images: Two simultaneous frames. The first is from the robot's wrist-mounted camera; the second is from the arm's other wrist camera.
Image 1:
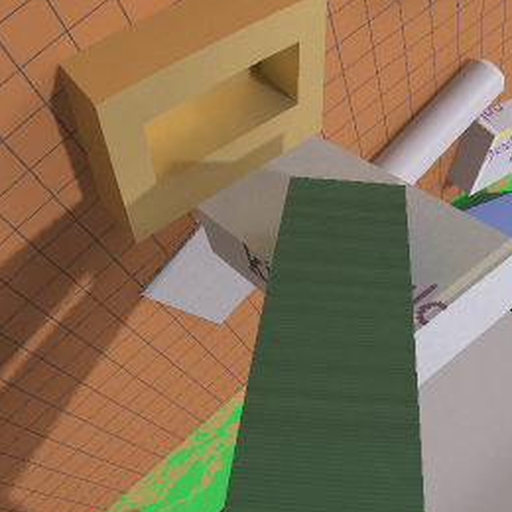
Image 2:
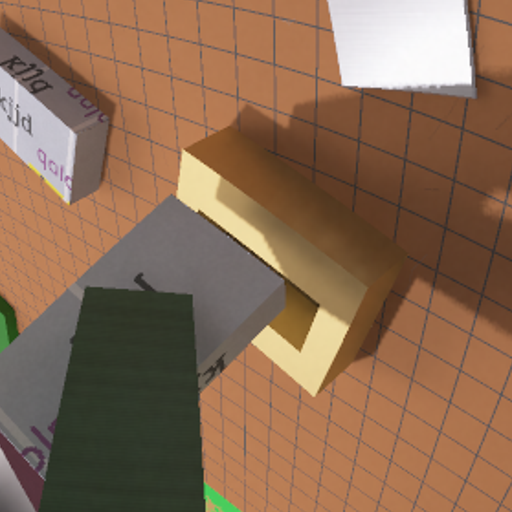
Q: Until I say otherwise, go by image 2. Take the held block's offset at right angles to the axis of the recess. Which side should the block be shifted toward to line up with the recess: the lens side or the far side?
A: the far side
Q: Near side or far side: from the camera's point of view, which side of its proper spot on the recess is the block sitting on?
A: Near side
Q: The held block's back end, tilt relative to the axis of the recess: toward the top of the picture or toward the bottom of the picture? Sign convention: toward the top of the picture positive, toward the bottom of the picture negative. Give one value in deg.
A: -9
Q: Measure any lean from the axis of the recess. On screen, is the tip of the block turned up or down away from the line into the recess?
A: up
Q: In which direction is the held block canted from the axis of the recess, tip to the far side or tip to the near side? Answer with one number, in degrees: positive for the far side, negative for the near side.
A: -17
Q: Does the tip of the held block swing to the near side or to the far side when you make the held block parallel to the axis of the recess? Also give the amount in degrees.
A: far side, 17°
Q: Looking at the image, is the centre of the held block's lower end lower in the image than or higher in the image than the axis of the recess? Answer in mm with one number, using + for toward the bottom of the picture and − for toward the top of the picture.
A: -7
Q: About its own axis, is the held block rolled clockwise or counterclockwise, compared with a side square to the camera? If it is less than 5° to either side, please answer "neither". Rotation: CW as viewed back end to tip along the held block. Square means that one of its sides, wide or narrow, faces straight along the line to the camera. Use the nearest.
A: counterclockwise
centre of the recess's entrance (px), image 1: [227, 112]
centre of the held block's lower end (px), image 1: [263, 191]
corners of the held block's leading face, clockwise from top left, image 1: [195, 206], [314, 134], [325, 179], [212, 251]
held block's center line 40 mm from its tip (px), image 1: [416, 291]
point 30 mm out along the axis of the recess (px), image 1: [341, 219]
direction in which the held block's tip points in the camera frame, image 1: [-0.66, -0.44, 0.61]
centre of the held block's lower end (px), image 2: [228, 249]
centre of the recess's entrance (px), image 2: [249, 280]
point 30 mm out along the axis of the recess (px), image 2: [136, 361]
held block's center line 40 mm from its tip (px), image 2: [62, 409]
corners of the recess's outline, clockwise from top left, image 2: [198, 208], [320, 304], [300, 352], [190, 260]
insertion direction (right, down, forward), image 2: [0.72, -0.54, 0.42]
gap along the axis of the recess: 9 mm
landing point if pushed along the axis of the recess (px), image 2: [260, 228]
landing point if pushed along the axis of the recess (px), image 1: [235, 164]
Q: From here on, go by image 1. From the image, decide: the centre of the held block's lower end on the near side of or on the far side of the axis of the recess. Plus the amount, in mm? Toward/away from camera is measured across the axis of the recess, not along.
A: far side, 13 mm
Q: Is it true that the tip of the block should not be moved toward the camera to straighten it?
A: No
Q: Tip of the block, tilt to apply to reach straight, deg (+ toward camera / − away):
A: 18°
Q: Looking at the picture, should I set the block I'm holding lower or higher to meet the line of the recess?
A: higher
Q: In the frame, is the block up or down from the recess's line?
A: It's down from the line in the frame.
